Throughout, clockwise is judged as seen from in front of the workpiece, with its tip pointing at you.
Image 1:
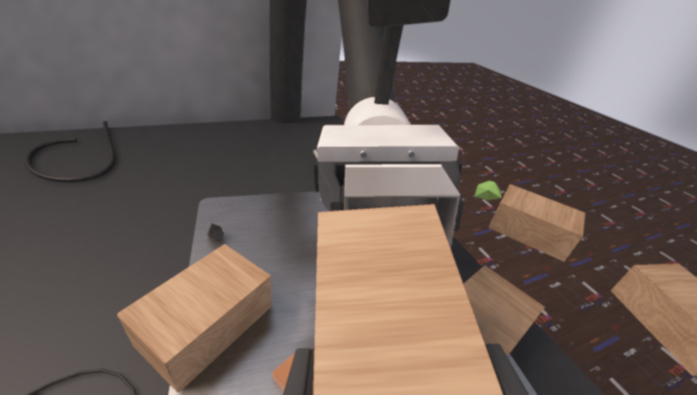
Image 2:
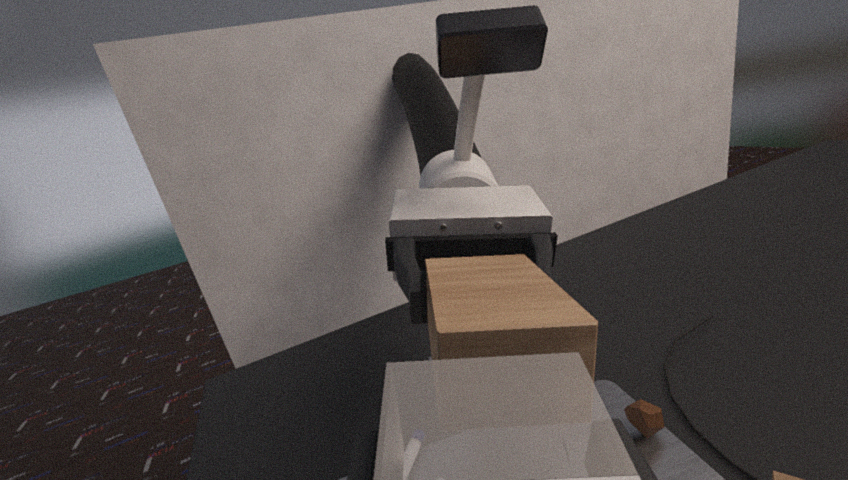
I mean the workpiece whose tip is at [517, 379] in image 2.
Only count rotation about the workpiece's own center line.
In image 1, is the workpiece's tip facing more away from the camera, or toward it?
away
